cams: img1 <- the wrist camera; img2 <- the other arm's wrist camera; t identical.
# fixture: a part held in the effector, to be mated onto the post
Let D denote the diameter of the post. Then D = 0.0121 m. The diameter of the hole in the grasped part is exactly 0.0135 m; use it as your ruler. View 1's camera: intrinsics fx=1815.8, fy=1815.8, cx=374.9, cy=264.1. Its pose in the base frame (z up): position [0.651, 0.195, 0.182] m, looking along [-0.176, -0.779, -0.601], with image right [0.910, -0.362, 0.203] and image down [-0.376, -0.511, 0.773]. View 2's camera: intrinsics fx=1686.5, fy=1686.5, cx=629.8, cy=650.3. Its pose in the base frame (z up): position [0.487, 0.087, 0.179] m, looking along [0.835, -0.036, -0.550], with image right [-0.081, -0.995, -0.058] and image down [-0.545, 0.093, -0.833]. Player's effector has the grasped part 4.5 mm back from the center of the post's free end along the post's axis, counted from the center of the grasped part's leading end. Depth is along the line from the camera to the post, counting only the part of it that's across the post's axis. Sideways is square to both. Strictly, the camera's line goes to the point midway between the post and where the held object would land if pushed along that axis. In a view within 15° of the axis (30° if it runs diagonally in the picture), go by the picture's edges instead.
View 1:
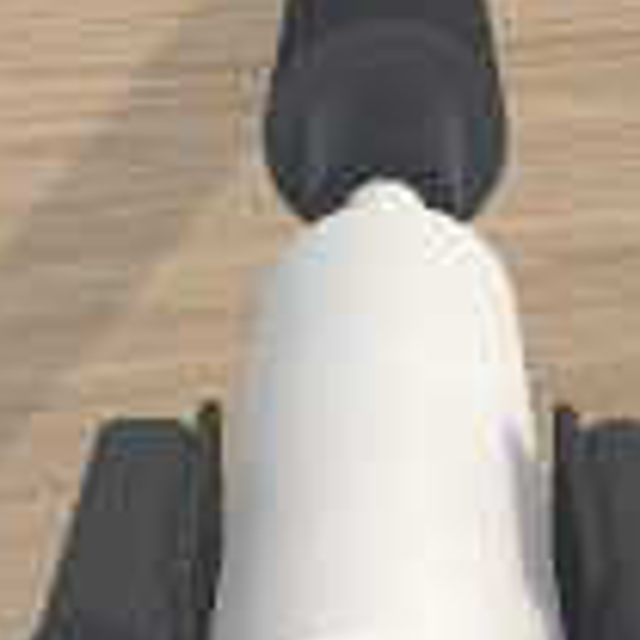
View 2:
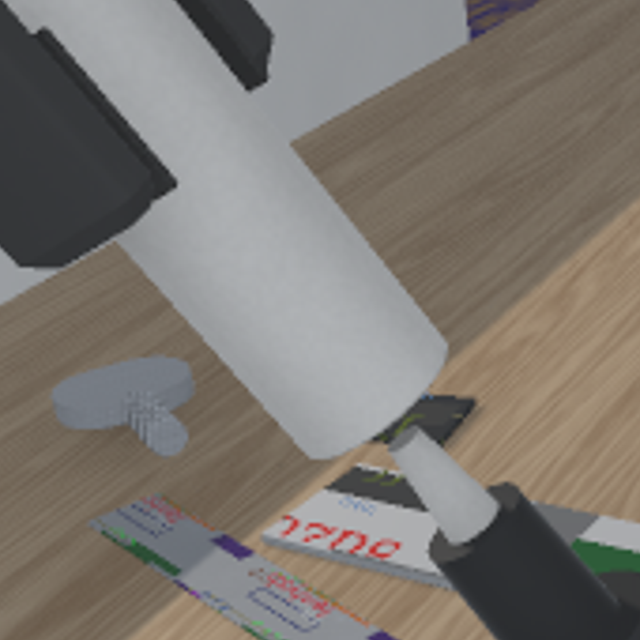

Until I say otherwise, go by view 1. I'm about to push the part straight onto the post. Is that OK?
Yes. It's lined up and straight, so slide it straight on.

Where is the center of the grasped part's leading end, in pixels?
(388, 319)

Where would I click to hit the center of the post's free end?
(384, 283)

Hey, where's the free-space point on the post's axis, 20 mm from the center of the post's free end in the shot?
(382, 431)

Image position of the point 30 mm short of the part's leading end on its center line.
(387, 585)

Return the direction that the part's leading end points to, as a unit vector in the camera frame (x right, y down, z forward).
[0.01, -0.41, 0.91]

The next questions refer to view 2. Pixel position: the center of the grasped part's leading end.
(377, 399)

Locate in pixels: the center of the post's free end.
(403, 439)

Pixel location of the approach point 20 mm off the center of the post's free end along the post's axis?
(260, 270)

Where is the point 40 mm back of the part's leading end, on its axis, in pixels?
(63, 25)

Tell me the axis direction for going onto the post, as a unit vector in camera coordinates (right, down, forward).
[0.55, 0.67, 0.49]

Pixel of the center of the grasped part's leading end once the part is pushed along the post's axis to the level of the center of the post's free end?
(408, 435)

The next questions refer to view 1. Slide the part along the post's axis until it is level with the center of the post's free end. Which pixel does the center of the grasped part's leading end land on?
(388, 289)
